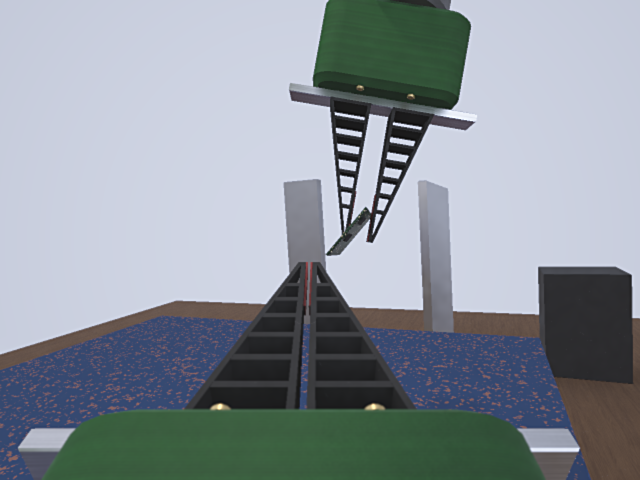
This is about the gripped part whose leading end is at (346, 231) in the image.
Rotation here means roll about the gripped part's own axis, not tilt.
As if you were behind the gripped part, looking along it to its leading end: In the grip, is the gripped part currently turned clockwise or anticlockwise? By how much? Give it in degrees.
30° anticlockwise

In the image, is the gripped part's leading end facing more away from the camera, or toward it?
Toward
